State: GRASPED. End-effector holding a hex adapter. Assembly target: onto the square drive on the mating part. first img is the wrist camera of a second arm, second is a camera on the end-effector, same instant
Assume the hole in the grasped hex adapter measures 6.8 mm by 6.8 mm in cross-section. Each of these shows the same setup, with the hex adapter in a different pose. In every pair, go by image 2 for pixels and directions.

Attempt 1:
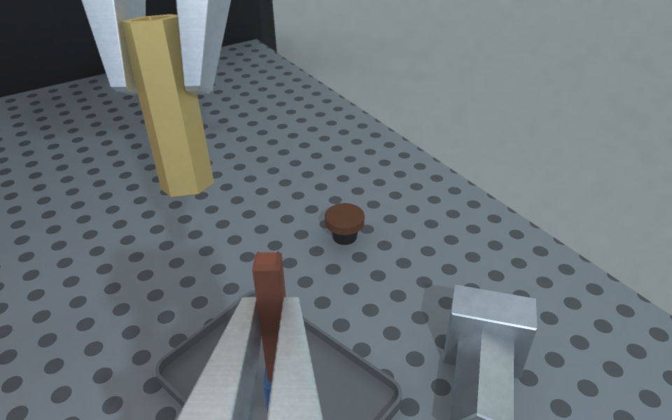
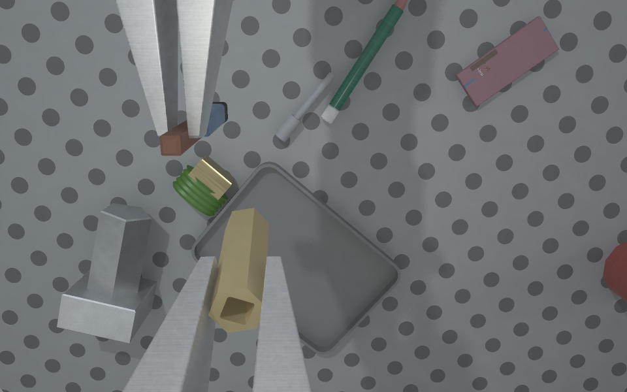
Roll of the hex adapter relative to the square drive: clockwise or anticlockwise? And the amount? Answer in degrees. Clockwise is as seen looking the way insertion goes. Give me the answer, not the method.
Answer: Clockwise, 22.1°
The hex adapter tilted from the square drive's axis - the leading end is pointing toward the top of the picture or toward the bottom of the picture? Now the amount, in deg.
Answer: Up, 8.1°
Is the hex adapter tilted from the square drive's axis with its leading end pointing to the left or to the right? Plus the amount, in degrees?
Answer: Left, 3.3°
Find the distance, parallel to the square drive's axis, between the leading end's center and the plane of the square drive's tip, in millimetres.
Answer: 3.9 mm

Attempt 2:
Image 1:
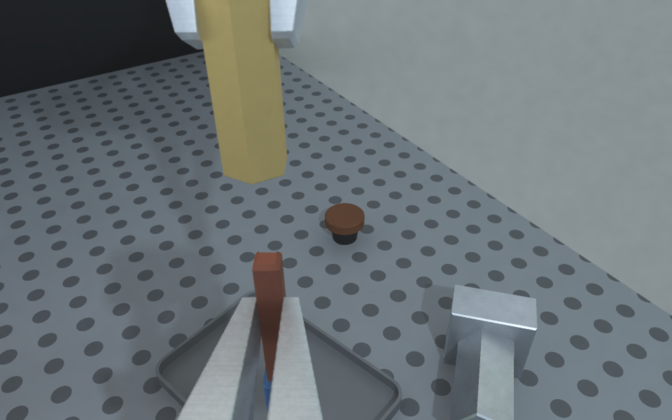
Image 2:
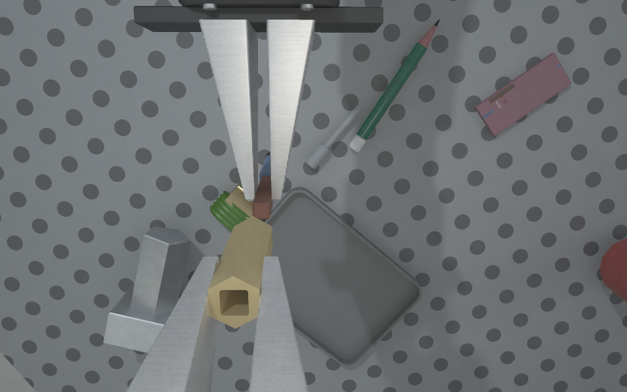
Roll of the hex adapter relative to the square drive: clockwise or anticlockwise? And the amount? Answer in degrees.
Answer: 0.0°
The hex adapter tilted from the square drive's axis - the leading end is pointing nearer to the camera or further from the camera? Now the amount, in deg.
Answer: 0.0°
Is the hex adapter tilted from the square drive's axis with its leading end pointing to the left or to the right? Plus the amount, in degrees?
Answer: 0.0°
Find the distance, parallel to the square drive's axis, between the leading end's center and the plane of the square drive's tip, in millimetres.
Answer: 24.2 mm

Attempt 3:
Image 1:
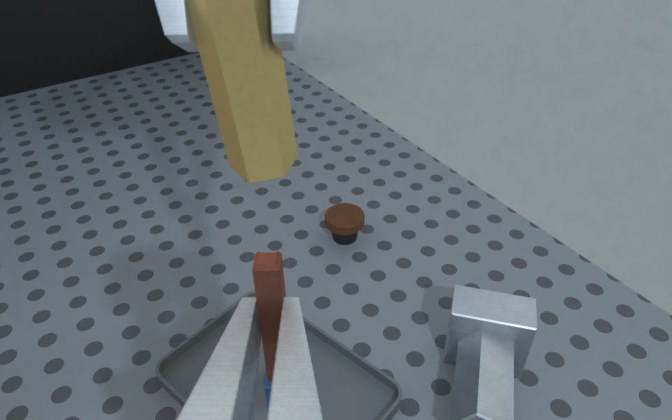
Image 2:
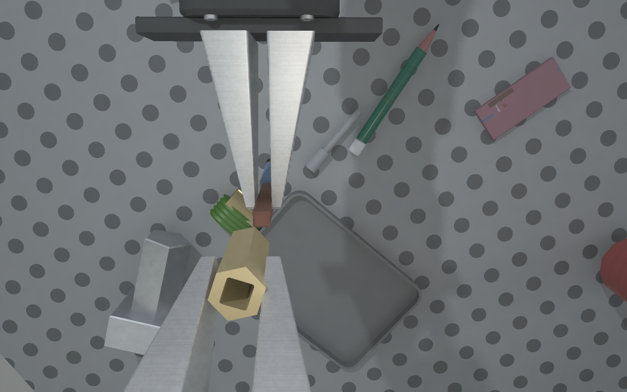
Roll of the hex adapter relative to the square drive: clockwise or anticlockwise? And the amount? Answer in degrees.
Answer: Clockwise, 18.9°
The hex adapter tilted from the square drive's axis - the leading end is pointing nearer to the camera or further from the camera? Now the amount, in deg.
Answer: Further, 8.3°
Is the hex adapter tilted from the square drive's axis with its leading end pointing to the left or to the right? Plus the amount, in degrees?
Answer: Left, 1.0°
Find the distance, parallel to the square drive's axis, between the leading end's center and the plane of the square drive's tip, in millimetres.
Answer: 25.3 mm
